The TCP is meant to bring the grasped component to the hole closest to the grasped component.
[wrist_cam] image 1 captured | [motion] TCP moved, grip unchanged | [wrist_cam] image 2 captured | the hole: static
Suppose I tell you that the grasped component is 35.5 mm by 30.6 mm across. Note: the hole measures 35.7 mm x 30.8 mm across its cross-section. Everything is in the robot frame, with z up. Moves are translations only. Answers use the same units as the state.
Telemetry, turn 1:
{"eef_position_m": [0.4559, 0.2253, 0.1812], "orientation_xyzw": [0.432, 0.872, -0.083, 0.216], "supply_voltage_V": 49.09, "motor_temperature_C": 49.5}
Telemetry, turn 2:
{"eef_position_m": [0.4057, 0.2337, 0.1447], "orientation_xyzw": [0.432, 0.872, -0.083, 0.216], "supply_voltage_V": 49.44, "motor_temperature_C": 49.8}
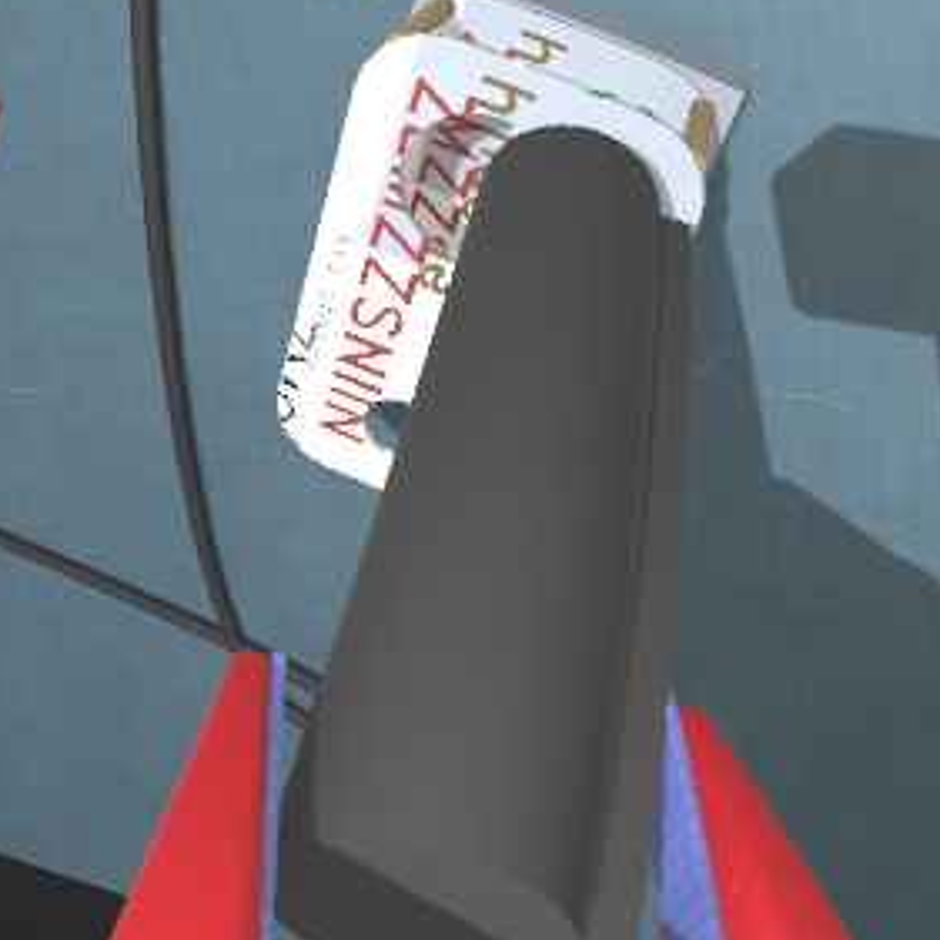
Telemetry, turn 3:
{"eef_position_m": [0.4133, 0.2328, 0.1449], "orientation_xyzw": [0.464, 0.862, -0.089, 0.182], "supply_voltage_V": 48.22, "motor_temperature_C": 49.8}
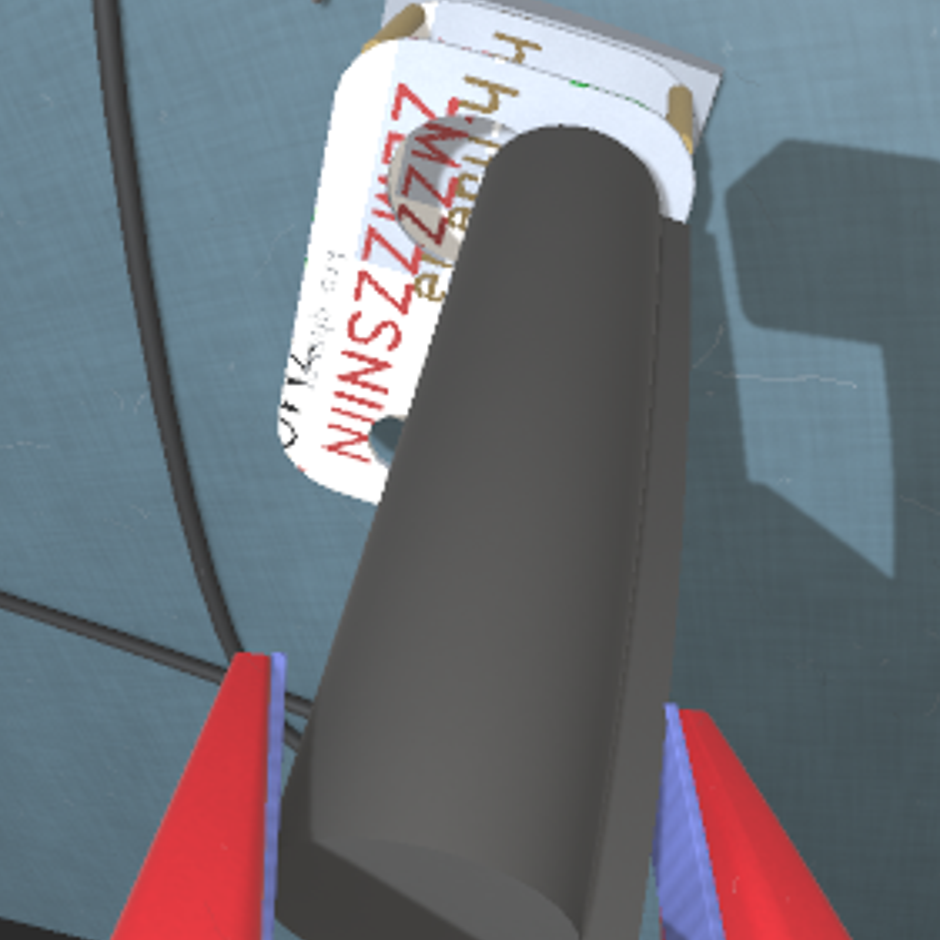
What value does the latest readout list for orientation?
[0.464, 0.862, -0.089, 0.182]
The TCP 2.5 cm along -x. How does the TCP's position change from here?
[-0.0250, 0.0000, 0.0000]
